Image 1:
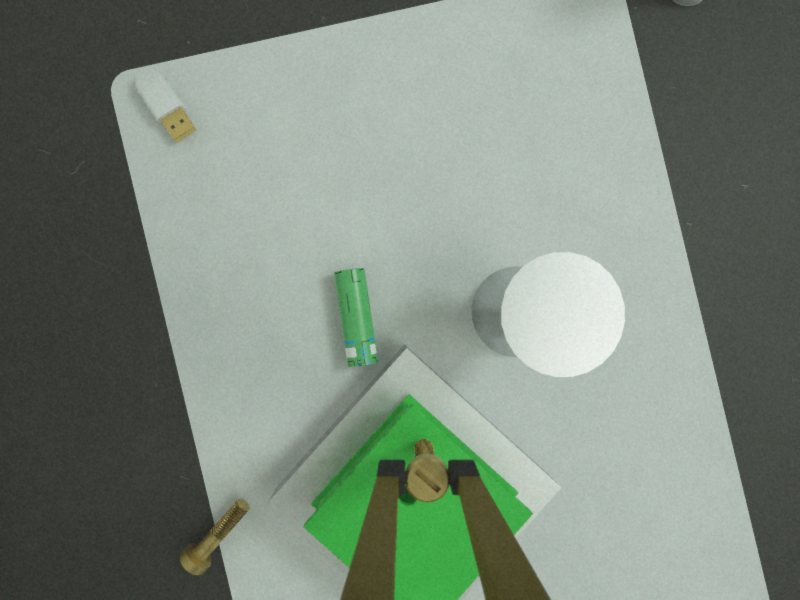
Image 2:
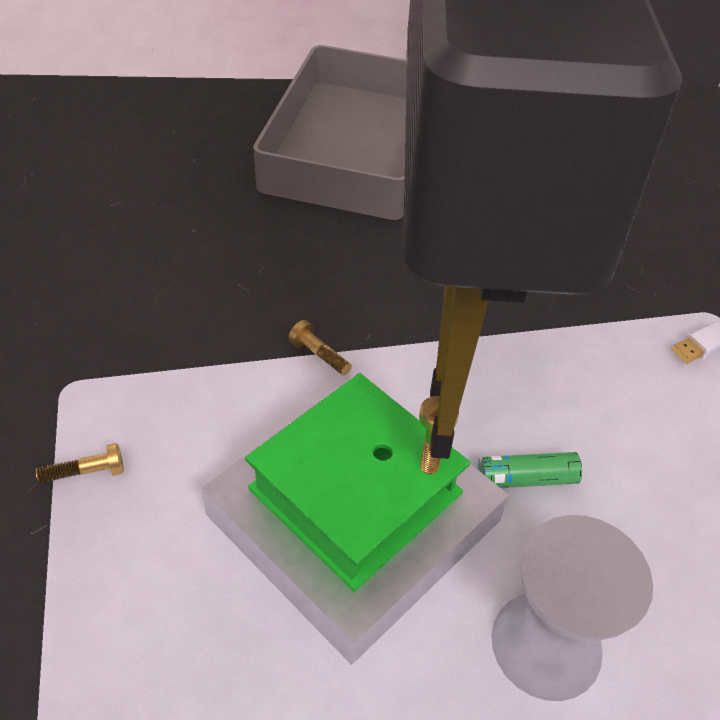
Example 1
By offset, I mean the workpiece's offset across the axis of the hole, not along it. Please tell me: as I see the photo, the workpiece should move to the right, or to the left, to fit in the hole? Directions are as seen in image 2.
To the left
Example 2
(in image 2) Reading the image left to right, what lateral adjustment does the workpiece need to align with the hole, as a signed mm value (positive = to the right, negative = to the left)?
-20.6 mm
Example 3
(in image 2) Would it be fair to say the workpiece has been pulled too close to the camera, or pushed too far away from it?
pulled
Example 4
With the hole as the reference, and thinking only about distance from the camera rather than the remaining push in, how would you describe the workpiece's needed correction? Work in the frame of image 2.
Further from the camera
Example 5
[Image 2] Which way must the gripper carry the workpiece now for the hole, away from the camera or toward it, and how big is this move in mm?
Away from the camera, 4.4 mm.
